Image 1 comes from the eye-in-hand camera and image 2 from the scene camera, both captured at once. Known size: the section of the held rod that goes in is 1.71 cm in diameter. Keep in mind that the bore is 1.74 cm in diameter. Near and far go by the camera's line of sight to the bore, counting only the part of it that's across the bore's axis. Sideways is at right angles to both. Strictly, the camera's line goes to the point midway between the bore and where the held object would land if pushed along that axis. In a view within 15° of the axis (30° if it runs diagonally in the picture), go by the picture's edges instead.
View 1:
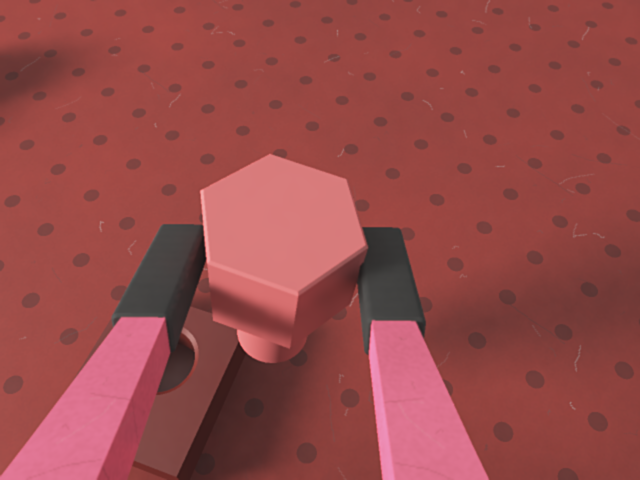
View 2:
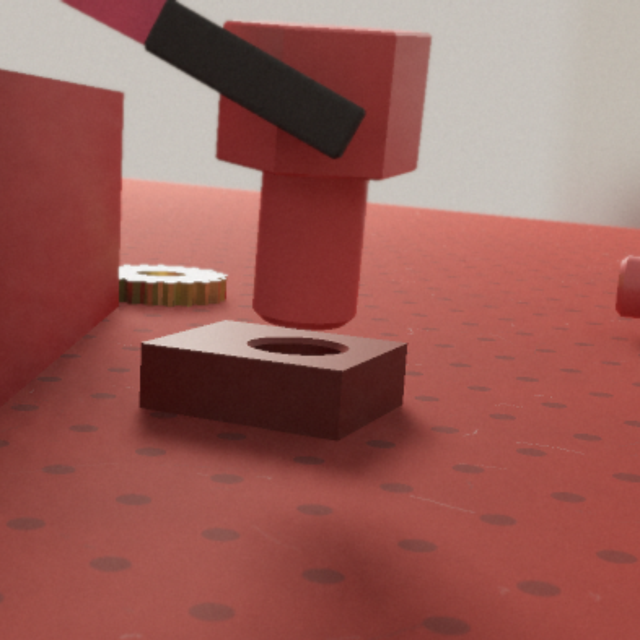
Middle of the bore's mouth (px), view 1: (160, 357)
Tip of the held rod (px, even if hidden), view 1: (272, 332)
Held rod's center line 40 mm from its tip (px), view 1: (281, 238)
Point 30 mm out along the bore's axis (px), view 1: (128, 303)
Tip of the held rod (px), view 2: (303, 319)
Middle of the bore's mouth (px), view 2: (297, 345)
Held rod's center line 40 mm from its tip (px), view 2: (324, 70)
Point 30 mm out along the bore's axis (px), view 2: (307, 187)
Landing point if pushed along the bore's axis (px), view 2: (299, 377)
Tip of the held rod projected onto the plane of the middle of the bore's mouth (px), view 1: (274, 348)

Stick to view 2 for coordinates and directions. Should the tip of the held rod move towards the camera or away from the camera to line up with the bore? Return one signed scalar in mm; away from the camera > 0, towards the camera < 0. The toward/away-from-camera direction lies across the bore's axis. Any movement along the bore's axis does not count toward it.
30

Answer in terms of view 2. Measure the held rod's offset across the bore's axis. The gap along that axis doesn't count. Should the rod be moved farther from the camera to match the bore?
Yes

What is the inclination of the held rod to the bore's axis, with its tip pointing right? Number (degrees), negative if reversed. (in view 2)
-1

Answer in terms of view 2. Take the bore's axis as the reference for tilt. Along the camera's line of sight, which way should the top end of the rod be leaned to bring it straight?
Away from the camera

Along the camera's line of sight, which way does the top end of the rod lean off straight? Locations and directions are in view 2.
Toward the camera
